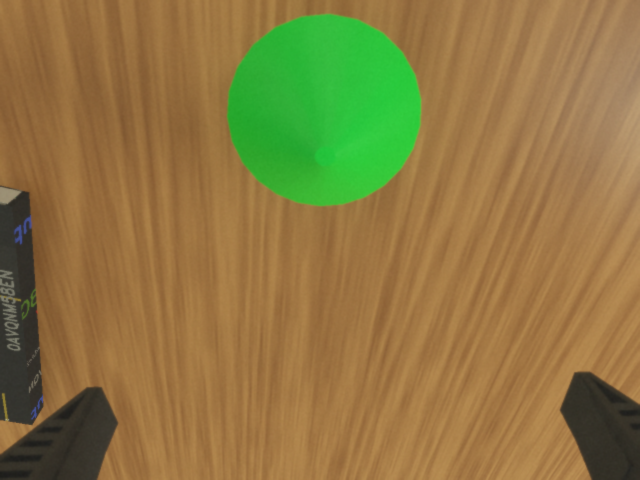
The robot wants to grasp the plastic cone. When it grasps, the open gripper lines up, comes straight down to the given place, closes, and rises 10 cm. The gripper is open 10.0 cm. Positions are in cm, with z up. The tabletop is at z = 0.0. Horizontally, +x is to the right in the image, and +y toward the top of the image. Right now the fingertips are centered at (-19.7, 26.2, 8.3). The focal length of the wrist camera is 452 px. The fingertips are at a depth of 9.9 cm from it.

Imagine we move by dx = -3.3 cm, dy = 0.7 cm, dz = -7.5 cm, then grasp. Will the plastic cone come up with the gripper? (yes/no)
no
